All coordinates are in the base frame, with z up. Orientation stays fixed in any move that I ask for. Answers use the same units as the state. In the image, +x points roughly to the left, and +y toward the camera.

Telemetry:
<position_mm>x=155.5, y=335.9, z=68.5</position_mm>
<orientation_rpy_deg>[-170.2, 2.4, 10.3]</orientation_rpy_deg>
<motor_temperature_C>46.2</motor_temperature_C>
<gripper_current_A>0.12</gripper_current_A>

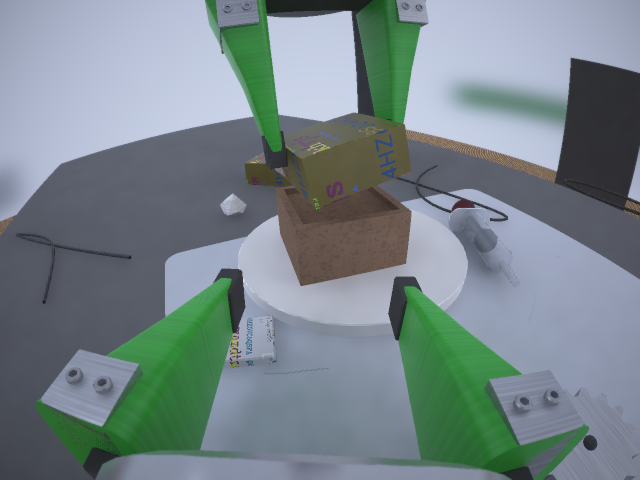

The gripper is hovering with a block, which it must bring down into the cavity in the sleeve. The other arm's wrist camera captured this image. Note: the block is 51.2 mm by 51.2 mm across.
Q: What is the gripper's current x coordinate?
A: 155.5 mm
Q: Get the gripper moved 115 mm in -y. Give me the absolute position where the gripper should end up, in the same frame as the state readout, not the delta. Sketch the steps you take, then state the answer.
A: Now at x=155.5, y=335.9, z=68.5
Move by x=0.0, y=-115.0, z=0.0
x: 155.5 + 0.0 = 155.5
y: 335.9 - 115.0 = 220.9
z: 68.5 + 0.0 = 68.5
Answer: x=155.5, y=220.9, z=68.5
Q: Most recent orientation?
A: [-170.2, 2.4, 10.3]
